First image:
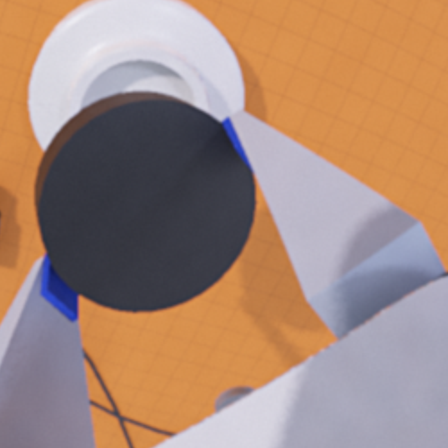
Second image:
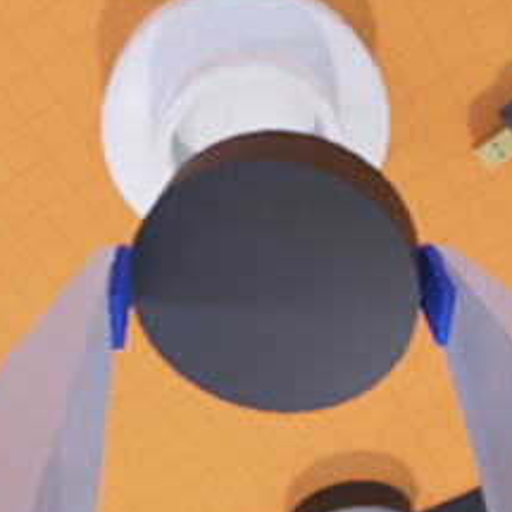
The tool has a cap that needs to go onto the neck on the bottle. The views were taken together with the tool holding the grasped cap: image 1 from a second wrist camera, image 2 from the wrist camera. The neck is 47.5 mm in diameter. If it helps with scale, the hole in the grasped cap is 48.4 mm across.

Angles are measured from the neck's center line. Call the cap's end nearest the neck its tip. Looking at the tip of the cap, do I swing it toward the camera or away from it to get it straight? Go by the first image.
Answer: Toward
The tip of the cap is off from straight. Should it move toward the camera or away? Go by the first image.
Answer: toward
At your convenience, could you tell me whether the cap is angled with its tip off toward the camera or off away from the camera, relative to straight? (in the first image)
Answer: Away
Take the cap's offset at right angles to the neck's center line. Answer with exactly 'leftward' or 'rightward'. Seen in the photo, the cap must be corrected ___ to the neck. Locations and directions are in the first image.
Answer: rightward
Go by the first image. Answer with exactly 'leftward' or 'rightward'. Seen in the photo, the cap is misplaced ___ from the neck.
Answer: leftward
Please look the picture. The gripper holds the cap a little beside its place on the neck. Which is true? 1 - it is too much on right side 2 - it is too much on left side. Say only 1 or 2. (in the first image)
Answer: 2
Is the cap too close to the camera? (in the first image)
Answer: No.
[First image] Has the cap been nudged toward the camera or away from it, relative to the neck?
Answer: Away from it
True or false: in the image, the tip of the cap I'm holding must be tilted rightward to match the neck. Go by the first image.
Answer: True
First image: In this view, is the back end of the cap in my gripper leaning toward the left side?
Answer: No
